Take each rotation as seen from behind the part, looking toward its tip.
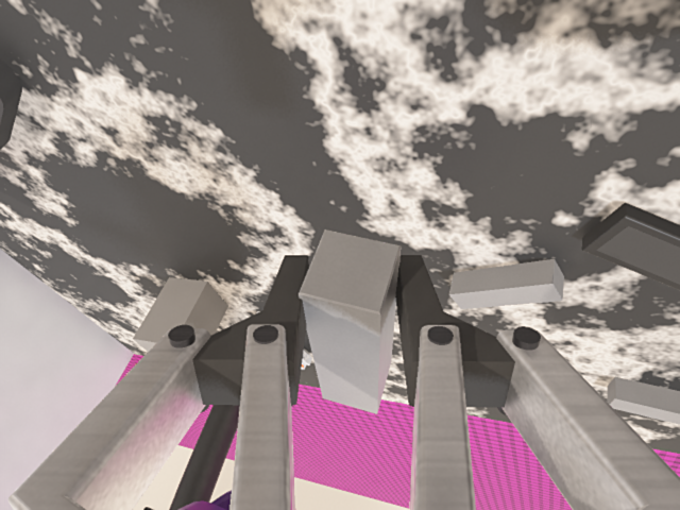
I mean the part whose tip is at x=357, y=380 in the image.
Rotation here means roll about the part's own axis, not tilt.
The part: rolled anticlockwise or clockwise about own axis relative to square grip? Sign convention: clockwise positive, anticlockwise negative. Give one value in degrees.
+16
